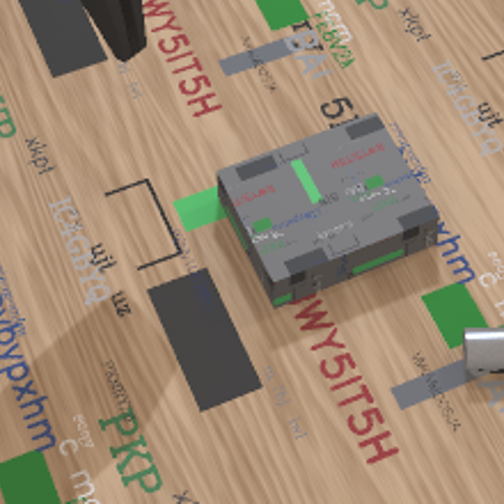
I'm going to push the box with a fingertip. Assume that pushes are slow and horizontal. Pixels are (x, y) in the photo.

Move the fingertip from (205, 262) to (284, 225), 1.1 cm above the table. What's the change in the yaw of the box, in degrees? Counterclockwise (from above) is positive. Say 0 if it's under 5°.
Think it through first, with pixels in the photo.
In the photo, it goes mostly right.
The center of mass is at (326, 207).
The push's line passes through the center of mass.
Pushing right, through the center of mass, slides it with almost no turn.
Answer: 0
